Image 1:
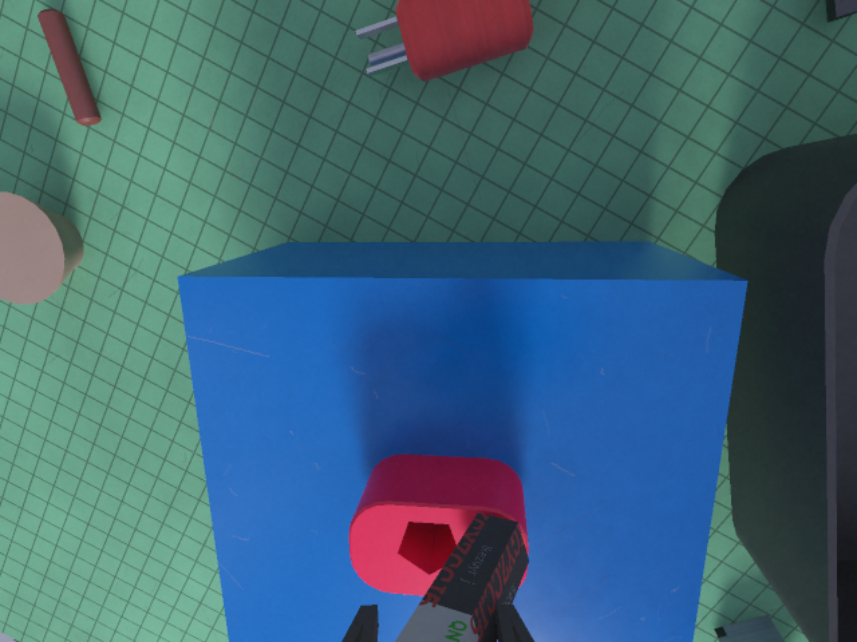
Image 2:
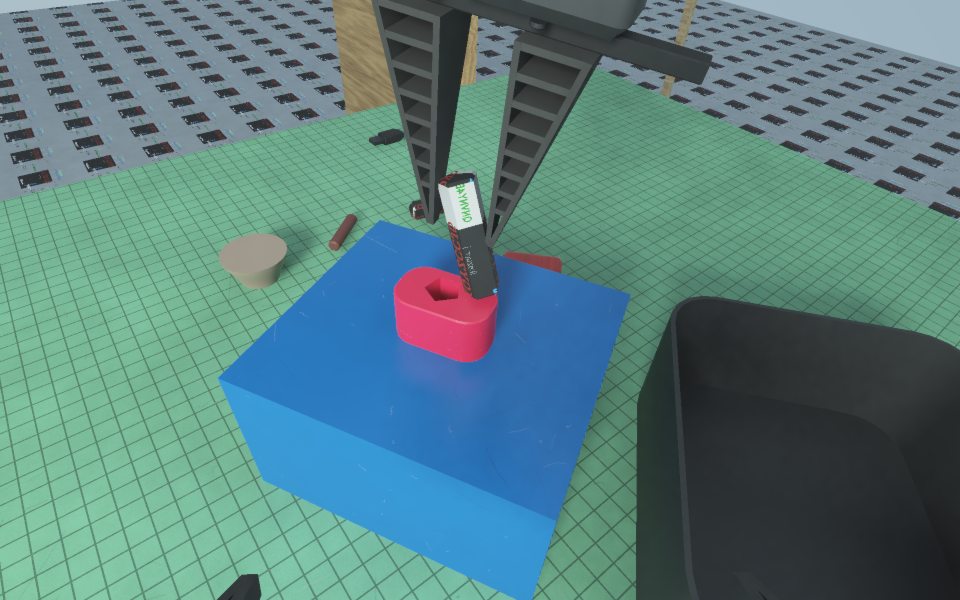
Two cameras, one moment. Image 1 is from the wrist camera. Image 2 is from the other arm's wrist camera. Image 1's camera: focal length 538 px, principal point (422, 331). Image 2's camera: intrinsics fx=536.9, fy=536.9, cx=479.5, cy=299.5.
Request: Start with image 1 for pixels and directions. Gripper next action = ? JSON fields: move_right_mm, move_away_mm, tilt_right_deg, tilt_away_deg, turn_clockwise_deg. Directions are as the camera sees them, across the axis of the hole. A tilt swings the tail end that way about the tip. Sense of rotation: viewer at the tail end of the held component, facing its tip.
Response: {"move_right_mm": -17.0, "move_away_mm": 5.9, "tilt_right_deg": 17, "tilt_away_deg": 3, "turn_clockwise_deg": 0}
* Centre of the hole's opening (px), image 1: (429, 546)
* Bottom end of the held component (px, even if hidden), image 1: (498, 540)
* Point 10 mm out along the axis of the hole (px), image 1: (424, 574)
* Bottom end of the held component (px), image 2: (483, 291)
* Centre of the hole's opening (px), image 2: (443, 289)
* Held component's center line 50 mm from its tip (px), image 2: (459, 184)
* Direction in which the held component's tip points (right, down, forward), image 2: [0.20, 0.83, 0.53]
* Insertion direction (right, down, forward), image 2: [-0.05, 0.73, 0.68]
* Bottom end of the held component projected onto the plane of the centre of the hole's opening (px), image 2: (483, 294)
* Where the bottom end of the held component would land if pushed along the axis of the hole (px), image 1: (498, 535)
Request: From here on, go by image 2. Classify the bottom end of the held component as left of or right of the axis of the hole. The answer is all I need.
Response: Right
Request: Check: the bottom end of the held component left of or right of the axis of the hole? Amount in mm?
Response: Right, 17.8 mm
